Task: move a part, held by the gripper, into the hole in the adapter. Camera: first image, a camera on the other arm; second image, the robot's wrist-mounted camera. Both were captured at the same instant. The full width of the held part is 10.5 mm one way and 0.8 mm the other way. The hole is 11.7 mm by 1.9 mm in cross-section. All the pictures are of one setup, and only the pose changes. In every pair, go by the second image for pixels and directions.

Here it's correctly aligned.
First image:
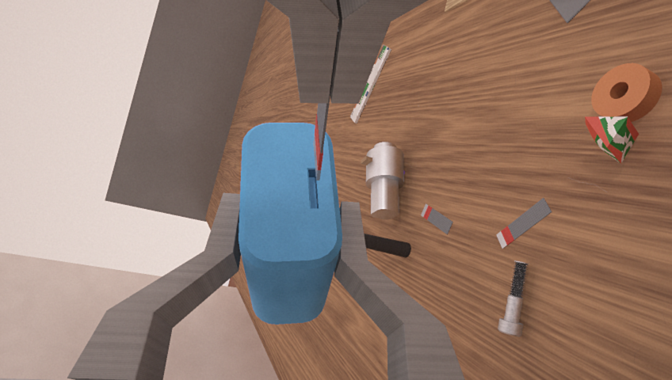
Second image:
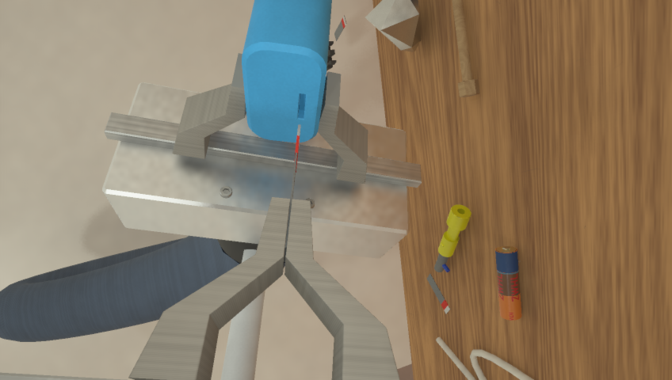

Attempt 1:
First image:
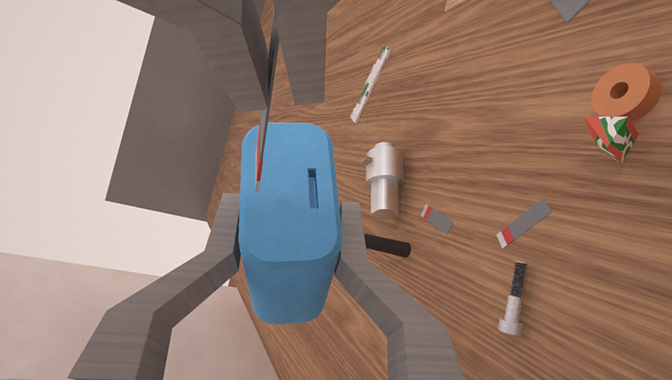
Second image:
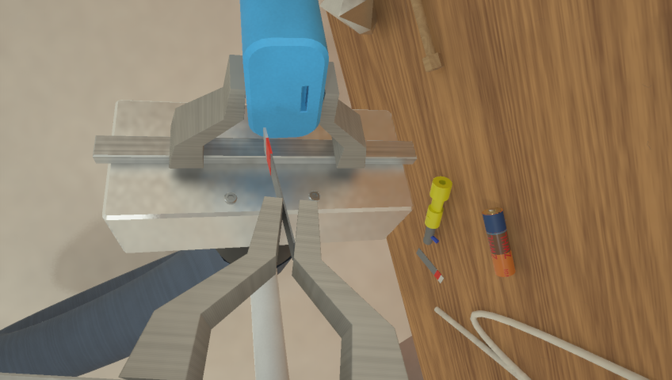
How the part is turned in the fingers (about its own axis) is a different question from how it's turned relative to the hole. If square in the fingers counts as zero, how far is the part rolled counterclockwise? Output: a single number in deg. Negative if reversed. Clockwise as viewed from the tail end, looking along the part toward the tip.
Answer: 1
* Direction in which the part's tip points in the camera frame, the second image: [-0.28, -0.82, 0.51]

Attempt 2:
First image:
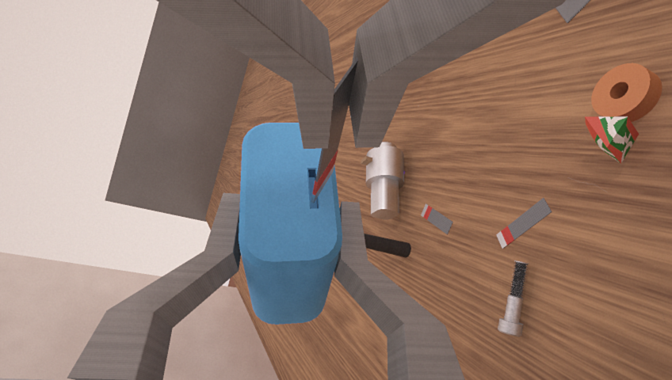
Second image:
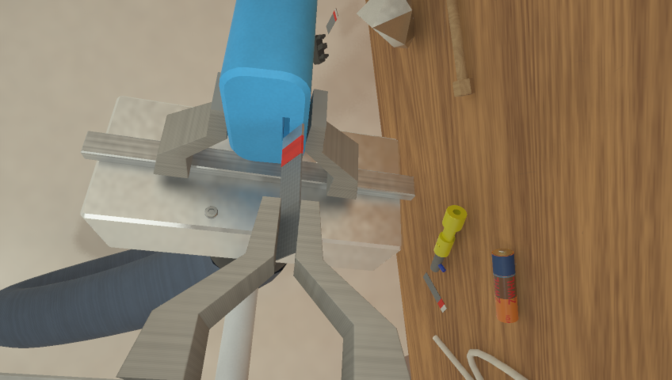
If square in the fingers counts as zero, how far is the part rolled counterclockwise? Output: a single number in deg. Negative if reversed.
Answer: -31
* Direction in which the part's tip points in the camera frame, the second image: [0.00, -0.90, 0.43]

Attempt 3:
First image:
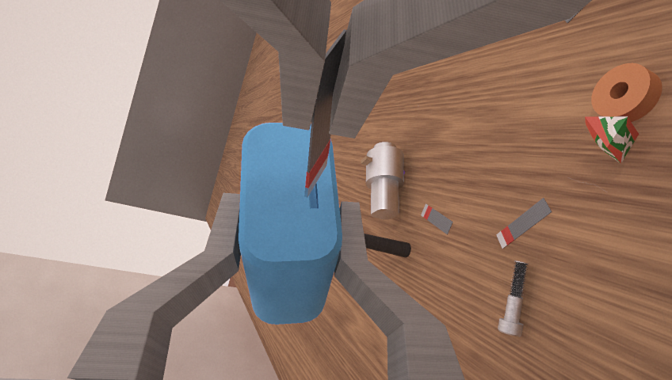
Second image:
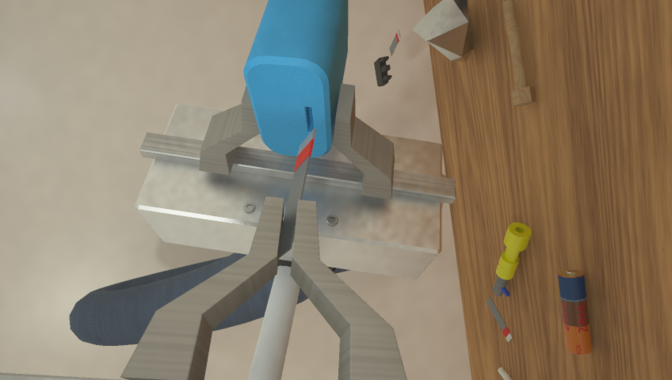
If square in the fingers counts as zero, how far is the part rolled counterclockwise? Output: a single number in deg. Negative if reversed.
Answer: -21
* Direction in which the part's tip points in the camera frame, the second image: [0.13, -0.84, 0.52]

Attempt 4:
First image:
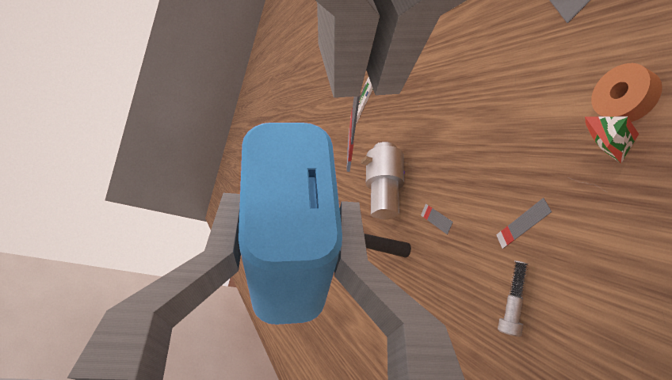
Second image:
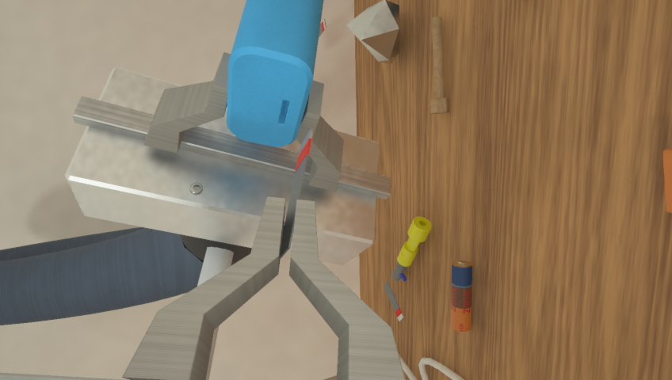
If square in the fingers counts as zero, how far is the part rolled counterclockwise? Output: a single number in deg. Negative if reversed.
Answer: -15
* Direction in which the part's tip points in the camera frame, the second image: [0.12, -0.85, 0.52]

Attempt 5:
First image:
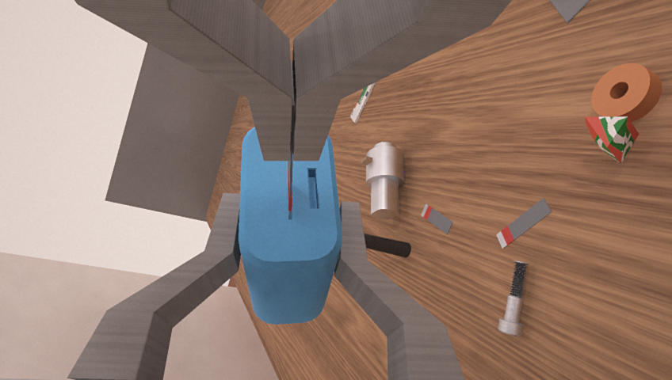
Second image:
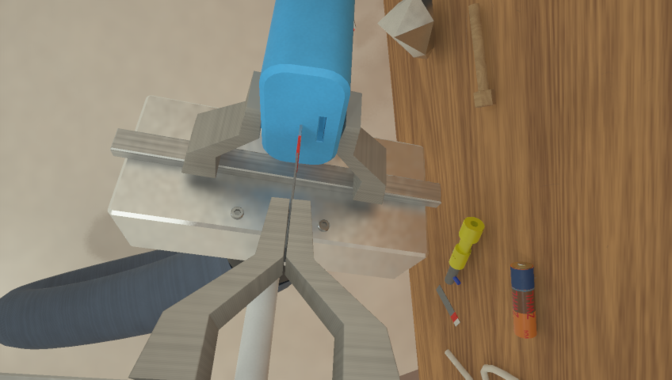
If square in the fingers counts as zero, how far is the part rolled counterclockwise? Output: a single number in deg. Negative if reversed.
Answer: 0
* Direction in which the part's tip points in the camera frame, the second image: [0.06, -0.87, 0.50]
